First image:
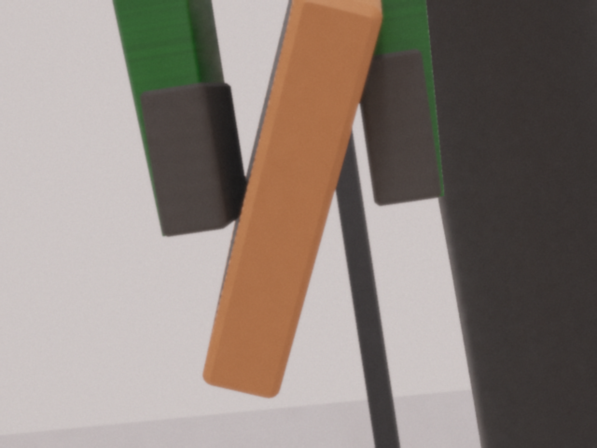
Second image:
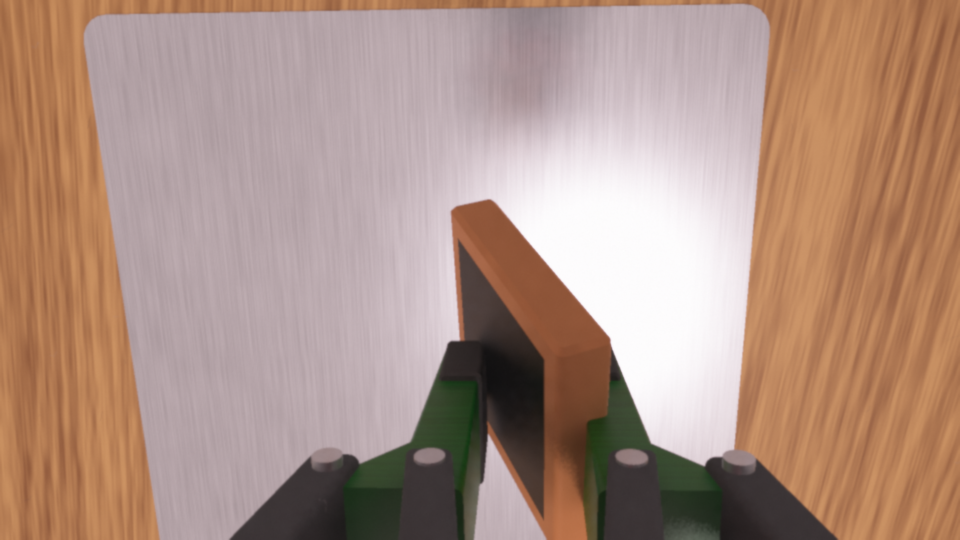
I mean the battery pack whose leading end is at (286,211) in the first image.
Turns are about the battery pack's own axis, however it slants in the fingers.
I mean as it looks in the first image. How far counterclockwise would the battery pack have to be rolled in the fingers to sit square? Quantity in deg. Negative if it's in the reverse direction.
24
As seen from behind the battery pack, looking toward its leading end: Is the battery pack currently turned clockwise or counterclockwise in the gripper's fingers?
counterclockwise
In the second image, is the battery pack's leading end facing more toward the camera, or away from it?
away
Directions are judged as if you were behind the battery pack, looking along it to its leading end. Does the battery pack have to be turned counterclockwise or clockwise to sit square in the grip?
clockwise
